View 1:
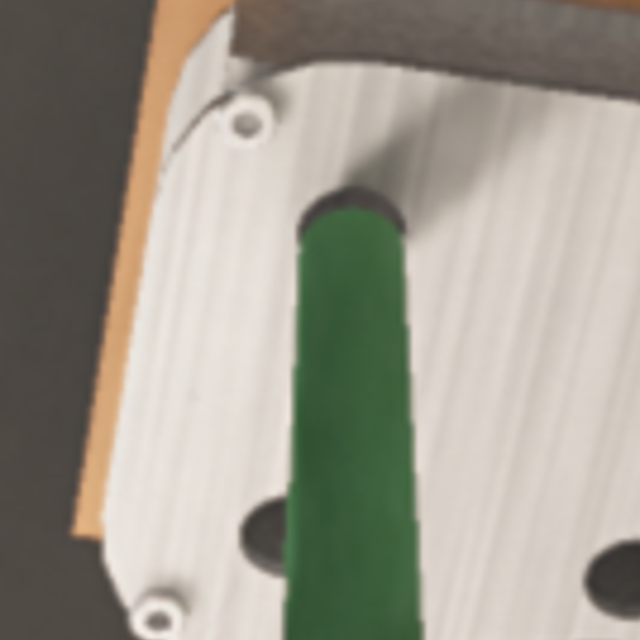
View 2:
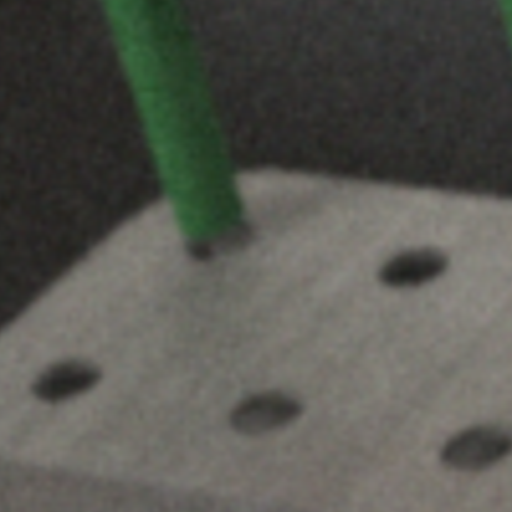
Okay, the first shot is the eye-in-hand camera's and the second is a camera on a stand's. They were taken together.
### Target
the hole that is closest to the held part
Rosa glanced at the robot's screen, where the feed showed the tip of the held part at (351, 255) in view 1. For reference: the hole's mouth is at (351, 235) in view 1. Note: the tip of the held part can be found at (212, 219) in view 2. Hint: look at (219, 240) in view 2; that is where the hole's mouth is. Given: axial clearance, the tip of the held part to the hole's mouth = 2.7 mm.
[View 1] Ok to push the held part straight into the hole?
Yes. It's lined up and straight, so guide it straight in.
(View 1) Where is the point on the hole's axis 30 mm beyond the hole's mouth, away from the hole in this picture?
(352, 510)
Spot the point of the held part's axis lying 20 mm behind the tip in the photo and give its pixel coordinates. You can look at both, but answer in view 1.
(352, 432)
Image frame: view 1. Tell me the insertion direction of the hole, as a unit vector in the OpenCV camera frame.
[-0.04, -0.36, 0.93]
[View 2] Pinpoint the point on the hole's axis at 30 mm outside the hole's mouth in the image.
(144, 5)
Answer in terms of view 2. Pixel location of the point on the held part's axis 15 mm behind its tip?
(175, 102)
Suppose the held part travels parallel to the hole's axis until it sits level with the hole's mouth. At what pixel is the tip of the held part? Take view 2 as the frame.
(219, 240)
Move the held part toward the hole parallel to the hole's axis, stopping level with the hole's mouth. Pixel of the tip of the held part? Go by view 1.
(351, 235)
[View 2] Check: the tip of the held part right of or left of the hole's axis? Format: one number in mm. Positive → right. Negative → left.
0
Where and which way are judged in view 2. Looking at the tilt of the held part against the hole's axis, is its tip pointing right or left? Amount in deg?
0°
